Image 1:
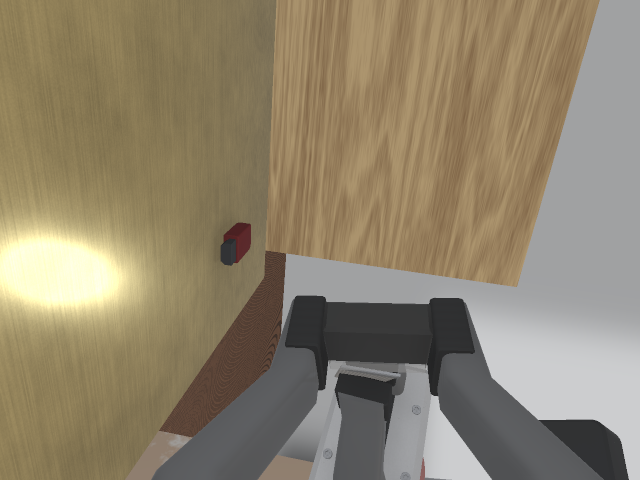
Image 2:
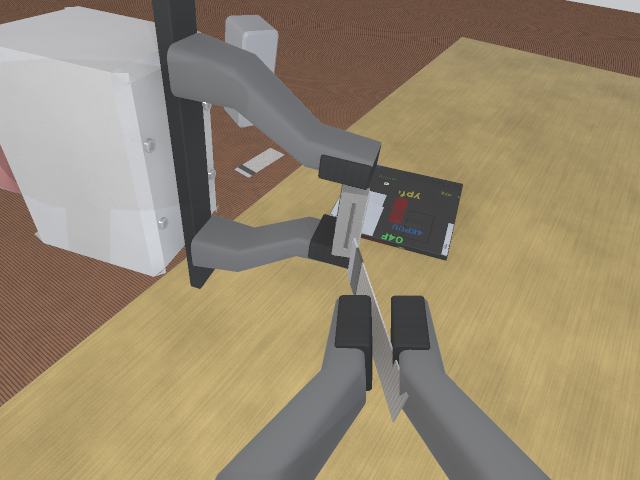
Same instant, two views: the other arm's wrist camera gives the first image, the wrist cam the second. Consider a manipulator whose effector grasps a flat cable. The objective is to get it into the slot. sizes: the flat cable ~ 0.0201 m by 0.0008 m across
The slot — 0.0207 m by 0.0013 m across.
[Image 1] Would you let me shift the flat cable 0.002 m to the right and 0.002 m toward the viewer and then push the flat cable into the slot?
No. Tilt the flat cable's back end 8° to the right and 19° toward the viewer, pivoting on its tip. Turn it 4° clockwise, as seen from its back end. Then make that move, and guide it straight in.

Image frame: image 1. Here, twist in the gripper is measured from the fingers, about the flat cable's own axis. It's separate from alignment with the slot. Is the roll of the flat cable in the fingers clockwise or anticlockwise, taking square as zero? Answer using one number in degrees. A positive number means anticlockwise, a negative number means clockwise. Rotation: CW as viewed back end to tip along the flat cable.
-10
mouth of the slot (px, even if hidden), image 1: (376, 356)
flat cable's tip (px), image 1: (370, 370)
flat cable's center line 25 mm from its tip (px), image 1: (362, 375)
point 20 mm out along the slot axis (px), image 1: (377, 383)
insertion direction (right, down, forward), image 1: [-0.10, -0.67, -0.74]
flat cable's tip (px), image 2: (351, 257)
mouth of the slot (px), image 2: (349, 227)
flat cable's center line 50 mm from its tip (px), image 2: (399, 407)
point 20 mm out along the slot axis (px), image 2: (346, 265)
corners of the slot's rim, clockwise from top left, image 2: (352, 203), (356, 204), (346, 249), (343, 248)
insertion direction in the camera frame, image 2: [0.10, -0.64, 0.76]
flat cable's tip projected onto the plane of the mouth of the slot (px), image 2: (352, 232)
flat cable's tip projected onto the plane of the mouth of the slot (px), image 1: (370, 351)

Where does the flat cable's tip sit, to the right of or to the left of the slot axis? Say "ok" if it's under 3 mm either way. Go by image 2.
ok

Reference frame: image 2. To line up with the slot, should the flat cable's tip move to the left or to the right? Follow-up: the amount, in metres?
left, 0.001 m

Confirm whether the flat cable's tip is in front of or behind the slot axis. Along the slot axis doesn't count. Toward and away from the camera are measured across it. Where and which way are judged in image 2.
behind

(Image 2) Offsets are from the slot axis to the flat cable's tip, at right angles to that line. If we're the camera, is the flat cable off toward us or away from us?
away from us
